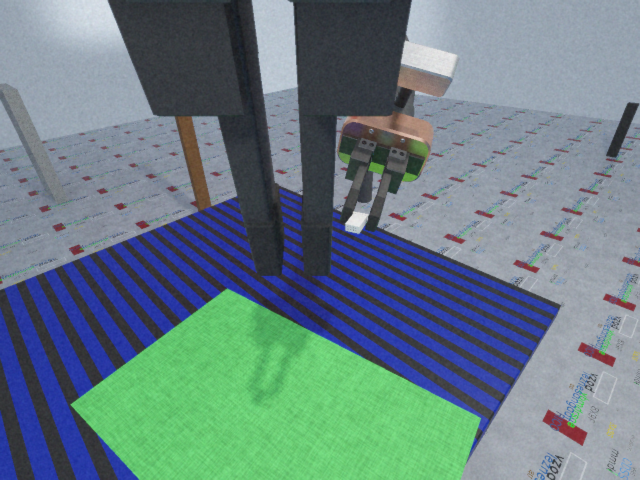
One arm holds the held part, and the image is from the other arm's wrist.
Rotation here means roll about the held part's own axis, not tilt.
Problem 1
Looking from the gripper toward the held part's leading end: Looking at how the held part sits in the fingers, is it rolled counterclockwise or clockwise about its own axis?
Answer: clockwise
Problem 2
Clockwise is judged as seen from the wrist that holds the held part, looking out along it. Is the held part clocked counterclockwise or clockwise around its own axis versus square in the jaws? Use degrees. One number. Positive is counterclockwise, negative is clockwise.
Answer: -15
